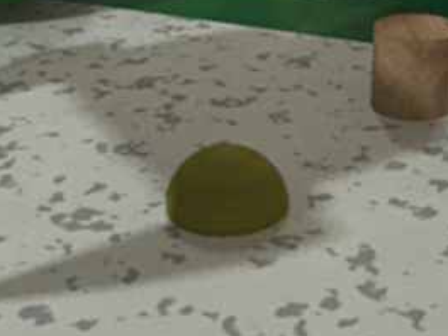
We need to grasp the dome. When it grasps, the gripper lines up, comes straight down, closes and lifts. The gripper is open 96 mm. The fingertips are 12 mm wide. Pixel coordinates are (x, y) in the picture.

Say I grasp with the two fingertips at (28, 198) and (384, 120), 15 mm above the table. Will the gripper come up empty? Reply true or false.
true
